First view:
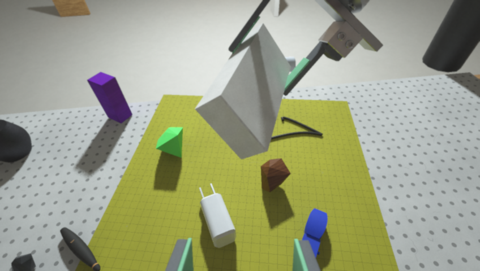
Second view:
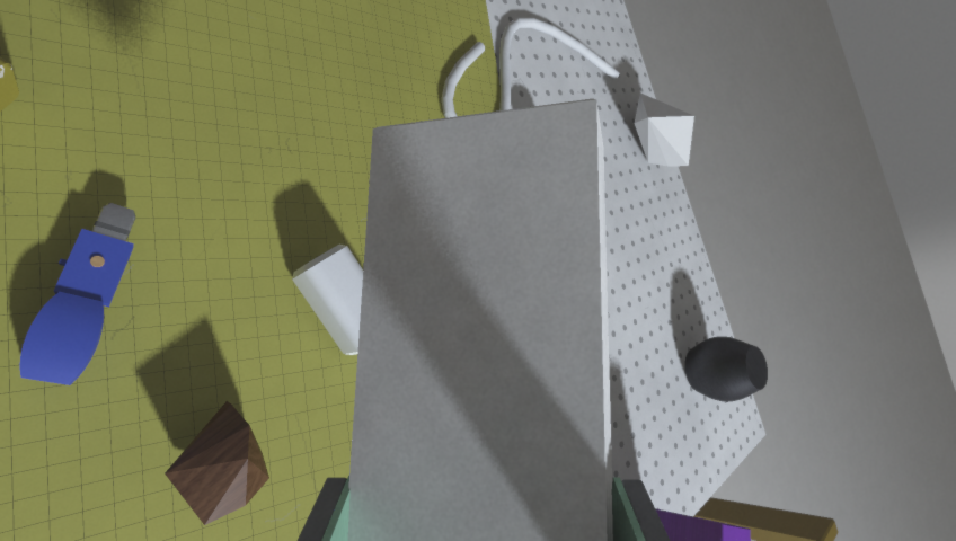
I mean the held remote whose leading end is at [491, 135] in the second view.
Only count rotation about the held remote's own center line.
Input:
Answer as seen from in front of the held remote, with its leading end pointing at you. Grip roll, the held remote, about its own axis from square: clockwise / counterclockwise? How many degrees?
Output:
clockwise, 17°

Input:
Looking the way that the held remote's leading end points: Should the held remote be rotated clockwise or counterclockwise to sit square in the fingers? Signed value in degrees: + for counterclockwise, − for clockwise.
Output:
-17

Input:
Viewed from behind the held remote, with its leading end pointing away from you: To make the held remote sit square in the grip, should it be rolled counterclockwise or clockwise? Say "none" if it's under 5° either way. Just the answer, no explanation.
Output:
clockwise

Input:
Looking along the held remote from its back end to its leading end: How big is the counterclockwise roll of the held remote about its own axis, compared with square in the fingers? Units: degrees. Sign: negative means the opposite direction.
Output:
17
